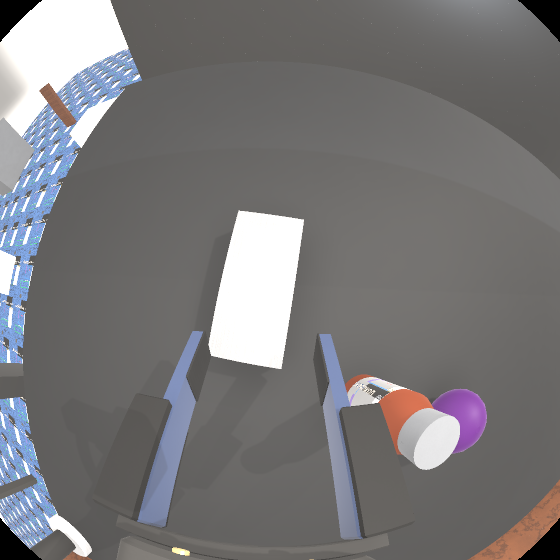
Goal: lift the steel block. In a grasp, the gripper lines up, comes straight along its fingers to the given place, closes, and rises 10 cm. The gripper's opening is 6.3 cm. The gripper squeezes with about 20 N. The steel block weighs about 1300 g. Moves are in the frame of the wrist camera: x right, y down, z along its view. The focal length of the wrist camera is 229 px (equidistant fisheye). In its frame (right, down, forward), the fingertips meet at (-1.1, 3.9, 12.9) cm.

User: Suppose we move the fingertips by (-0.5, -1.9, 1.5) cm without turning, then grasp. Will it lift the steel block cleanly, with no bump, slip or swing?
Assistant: No

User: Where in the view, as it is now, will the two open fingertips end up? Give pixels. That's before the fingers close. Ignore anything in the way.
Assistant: (207, 309) and (305, 311)

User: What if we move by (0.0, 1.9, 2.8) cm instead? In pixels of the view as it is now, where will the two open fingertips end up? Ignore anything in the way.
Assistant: (221, 359) and (308, 361)

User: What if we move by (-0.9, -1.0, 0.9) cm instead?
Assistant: (199, 324) and (299, 327)

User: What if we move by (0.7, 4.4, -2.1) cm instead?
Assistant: (215, 425) and (328, 427)

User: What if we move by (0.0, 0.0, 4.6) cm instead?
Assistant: (226, 328) and (306, 330)
